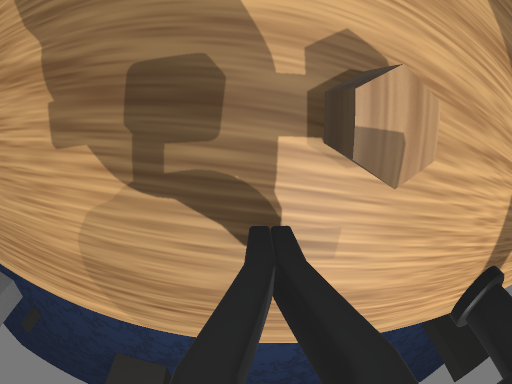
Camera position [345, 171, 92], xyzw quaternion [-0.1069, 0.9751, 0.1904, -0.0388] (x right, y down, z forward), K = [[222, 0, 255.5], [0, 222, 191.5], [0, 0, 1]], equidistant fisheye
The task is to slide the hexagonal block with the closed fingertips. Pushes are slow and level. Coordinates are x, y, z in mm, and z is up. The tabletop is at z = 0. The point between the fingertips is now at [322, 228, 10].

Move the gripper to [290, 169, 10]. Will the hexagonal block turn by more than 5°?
Yes

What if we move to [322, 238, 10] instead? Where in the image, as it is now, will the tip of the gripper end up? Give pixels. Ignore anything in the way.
[264, 261]

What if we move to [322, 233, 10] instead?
[266, 254]
